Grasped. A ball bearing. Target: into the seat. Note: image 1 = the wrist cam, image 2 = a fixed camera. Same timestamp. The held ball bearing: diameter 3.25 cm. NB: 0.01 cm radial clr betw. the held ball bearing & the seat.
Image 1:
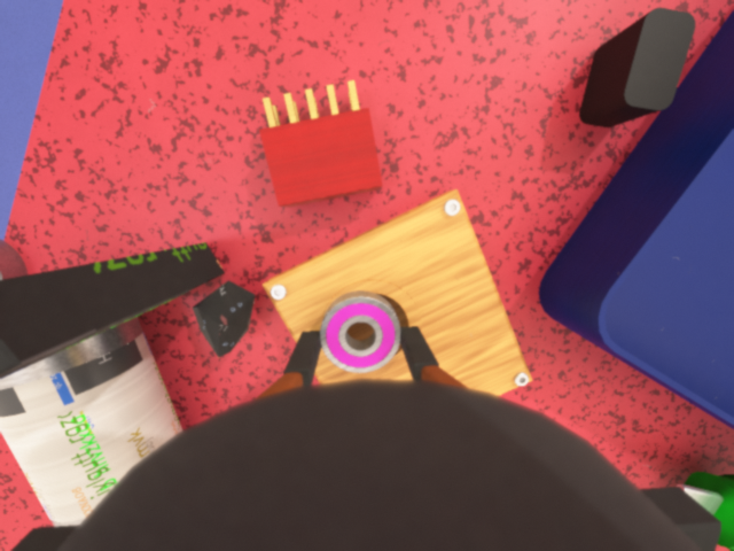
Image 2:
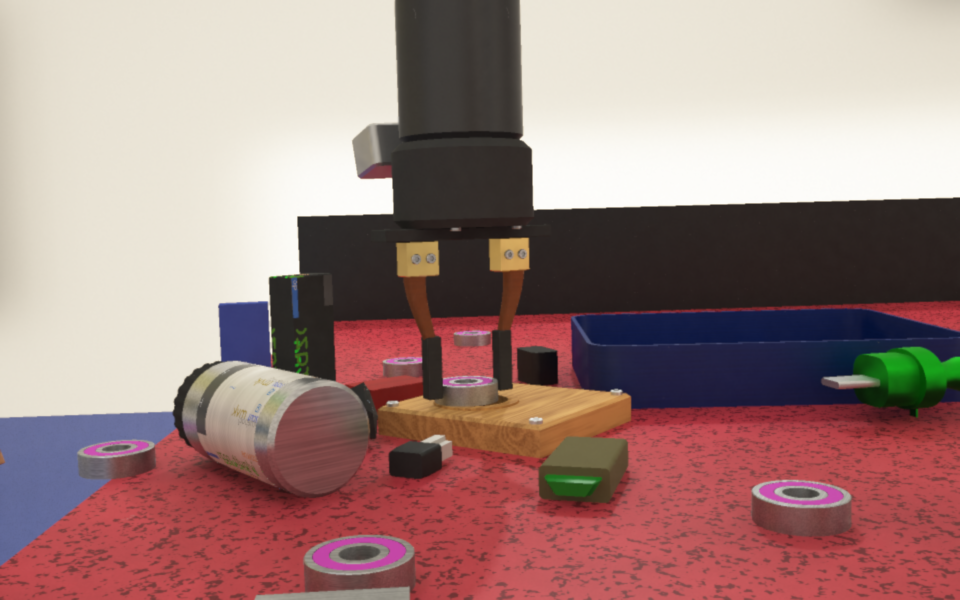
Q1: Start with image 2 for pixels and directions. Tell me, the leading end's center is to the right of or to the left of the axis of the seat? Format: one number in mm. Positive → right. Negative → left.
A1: -5.0
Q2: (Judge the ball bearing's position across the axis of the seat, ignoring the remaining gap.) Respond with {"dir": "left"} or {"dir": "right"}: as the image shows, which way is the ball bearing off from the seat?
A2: {"dir": "left"}
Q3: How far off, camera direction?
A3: 1.1 mm too close to the camera.
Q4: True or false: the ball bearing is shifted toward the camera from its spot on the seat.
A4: True
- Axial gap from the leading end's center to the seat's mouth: 0.1 mm
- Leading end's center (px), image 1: [360, 326]
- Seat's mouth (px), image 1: [371, 329]
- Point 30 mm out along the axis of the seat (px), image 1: [376, 365]
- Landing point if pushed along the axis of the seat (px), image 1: [360, 326]
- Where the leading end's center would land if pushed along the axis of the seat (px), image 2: [466, 400]
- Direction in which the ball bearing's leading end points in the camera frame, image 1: [-0.04, -0.21, 0.98]
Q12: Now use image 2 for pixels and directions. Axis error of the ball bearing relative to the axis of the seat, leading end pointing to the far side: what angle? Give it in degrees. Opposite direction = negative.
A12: 0
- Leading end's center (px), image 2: [466, 400]
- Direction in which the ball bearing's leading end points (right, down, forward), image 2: [0.03, 1.00, 0.08]
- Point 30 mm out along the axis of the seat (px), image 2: [474, 341]
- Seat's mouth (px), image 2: [476, 399]
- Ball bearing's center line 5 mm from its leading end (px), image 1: [360, 331]
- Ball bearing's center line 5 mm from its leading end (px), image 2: [466, 390]
